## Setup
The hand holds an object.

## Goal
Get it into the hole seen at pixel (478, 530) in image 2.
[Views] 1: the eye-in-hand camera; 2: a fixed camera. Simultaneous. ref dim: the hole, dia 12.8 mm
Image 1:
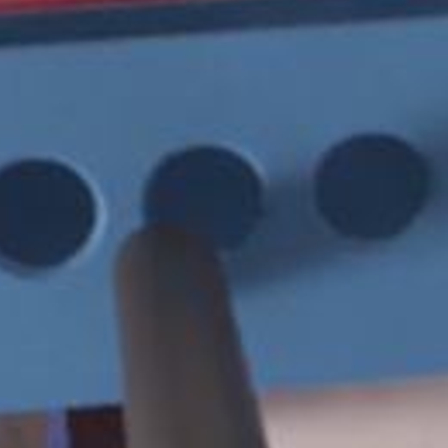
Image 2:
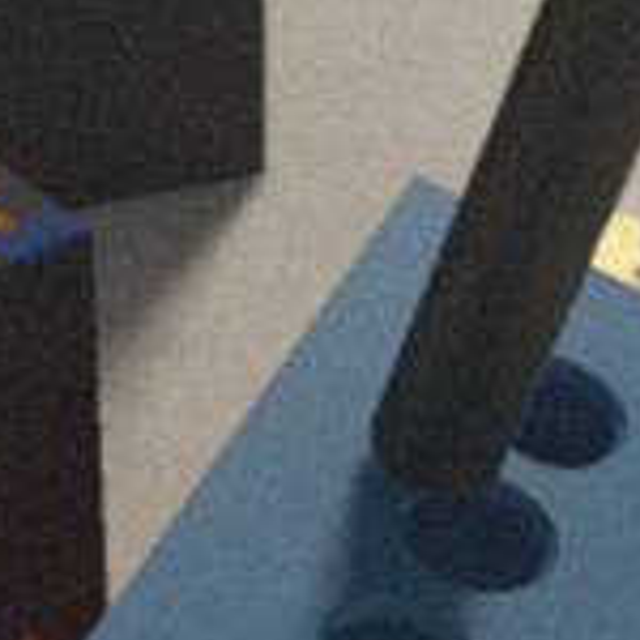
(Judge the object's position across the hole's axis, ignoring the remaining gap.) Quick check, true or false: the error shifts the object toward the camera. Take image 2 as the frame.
False

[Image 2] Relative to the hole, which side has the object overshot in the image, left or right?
Left

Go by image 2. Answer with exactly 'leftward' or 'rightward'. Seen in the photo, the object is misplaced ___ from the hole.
leftward
